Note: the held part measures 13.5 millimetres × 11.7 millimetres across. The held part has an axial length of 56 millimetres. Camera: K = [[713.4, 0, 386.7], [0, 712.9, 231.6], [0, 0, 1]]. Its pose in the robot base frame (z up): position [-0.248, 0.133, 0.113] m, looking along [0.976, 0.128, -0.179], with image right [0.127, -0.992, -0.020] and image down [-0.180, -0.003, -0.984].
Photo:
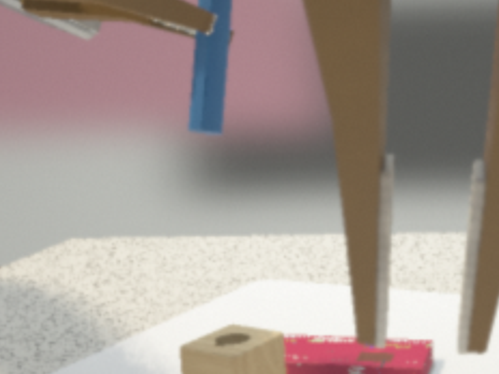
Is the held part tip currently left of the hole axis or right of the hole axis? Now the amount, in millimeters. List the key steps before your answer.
Lower end at (205, 132), hole at (232, 338)
Gap along the axis ≈ 74.2 mm
Pushed straight in, it lands at (218, 335)
Its miss has a component of 14.1 px left
Scale that way ≈ 2.82 px/mm
Offset = 14.1 / 2.82 = 5.0 mm
Final answer: 5.0 mm left
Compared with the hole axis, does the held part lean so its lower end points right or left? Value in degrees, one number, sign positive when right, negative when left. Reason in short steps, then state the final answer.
Lower end at (205, 132)
30 mm back along its center line: (211, 46)
If it were straight, that would be at (199, 43)
The difference has a component of 12.1 px right
At about 2.99 px/mm, that's 12.1 / 2.99 = 4.0 mm
Its rear end leans asin(4.0 / 30) = 8° that way, so its lower end points left
Final answer: -8
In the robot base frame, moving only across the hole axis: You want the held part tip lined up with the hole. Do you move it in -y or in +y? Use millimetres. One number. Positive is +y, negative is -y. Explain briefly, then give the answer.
Move right ≈ 5.0 mm, along [0.36, -0.93, 0.00]
Move away from the camera ≈ -5.1 mm, along [0.93, 0.36, 0.00]
y: 5.0 × -0.93 + -5.1 × 0.36 = -6.5 mm
Final answer: -6.5
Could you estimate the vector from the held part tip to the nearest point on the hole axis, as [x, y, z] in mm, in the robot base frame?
[-3.0, -6.5, 0.0]
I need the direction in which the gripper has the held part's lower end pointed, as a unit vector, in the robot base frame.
[-0.16, 0.08, -0.98]
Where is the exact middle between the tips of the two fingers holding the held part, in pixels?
(221, 31)
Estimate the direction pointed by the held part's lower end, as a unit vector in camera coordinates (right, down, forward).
[-0.08, 1.00, 0.03]
